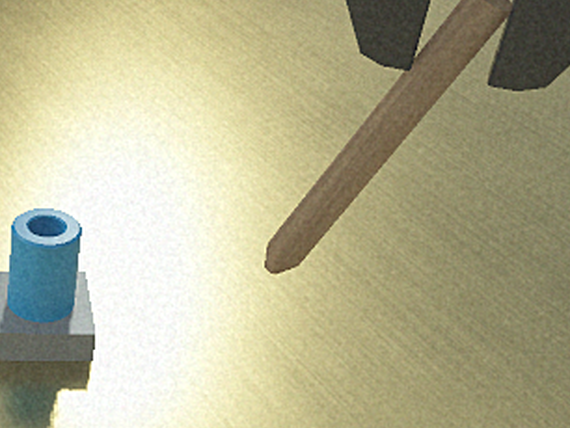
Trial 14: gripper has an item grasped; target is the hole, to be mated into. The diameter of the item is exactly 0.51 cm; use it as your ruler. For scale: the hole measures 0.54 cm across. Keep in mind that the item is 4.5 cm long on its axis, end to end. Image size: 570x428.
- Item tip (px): (271, 268)
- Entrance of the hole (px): (46, 225)
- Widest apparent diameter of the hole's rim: 37 px
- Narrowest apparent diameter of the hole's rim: 21 px
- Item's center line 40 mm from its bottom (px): (462, 34)
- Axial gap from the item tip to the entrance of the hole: 1.5 mm
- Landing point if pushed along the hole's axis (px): (269, 277)

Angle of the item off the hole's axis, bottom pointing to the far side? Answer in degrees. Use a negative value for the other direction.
4

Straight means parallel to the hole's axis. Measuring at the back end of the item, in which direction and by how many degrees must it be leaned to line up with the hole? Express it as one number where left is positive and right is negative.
+21°

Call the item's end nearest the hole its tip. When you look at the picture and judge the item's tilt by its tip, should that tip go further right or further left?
The tip should go further right.

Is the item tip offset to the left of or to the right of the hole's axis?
Right

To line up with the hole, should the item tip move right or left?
Left

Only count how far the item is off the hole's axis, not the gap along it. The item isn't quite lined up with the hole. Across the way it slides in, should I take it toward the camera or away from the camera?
away

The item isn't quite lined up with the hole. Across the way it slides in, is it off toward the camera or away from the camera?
toward
